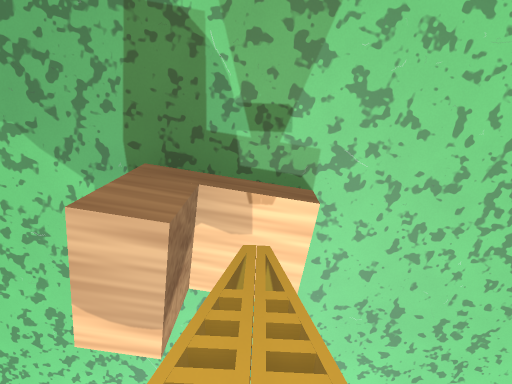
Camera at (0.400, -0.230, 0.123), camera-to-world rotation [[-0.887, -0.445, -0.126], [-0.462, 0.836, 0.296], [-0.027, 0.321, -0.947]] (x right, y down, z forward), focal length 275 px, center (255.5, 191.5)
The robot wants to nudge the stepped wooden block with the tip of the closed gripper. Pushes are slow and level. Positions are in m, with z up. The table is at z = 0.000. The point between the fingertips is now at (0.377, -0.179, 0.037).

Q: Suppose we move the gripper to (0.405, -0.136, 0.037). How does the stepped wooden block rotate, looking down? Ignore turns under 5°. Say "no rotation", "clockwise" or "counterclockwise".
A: clockwise
